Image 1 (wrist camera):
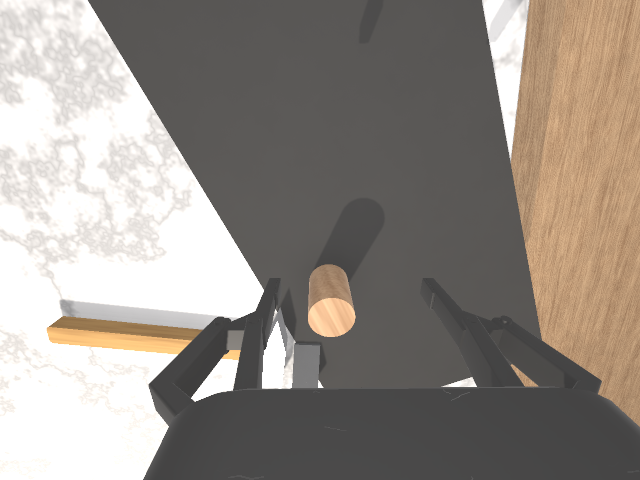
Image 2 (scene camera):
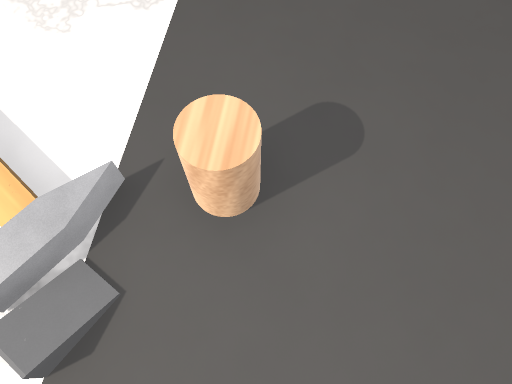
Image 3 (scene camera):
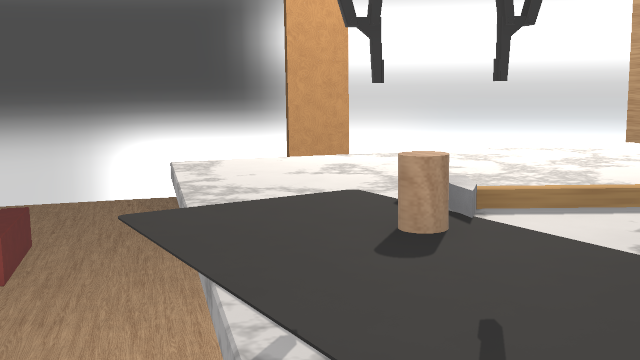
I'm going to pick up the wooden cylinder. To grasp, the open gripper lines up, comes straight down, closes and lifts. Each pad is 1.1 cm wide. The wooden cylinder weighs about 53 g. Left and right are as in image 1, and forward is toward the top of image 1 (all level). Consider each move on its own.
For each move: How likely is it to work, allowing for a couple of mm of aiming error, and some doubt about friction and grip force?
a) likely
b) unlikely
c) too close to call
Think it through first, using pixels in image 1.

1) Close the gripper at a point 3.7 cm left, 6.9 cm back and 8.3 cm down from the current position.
Open fingertips: (256, 302) and (342, 302)
Their height above the table: 3.9 cm
Way in: a finger hits the wooden cylinder at (345, 313).
Answer: b

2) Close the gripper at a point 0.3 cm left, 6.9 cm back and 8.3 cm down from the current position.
Open fingertips: (291, 302) and (377, 302)
Their height above the table: 3.9 cm
Way in: clear.
The fingers overlap it by 2.4 cm from their tips.
Width at the pads: 4.1 cm
Once gripped, the pads press on it head-on.
Weight: about 53 g
Center of mass: (329, 297), 0.0 cm horizontally from the middle of where it's gripped
The pads can hold that.
Answer: a

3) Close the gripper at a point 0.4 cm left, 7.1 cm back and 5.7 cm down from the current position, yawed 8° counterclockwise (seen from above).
Open fingertips: (289, 326) and (382, 315)
Their height above the table: 6.5 cm
Way in: clear.
Between the pads: nothing. They close 0.2 cm short of it.
Answer: b
